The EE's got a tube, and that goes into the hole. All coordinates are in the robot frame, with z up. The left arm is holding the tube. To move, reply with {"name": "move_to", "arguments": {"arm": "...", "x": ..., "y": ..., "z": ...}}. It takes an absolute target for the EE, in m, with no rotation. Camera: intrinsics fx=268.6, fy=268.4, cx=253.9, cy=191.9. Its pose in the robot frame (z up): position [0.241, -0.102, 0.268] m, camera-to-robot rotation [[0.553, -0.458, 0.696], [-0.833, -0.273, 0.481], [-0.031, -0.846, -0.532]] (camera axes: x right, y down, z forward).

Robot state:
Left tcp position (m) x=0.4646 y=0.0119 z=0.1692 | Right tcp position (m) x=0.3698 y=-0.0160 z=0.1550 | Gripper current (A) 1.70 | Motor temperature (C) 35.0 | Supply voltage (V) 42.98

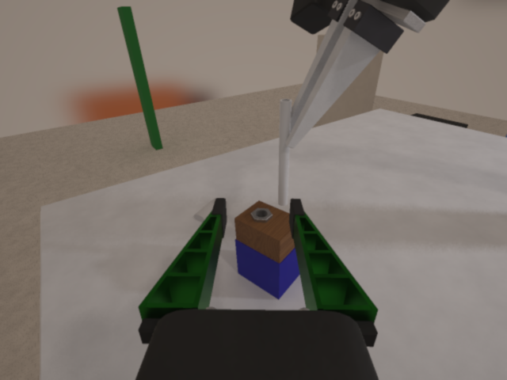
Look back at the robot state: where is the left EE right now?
x=0.4646 y=0.0119 z=0.1692
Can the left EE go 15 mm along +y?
{"name": "move_to", "arguments": {"arm": "left", "x": 0.4646, "y": 0.0269, "z": 0.1692}}
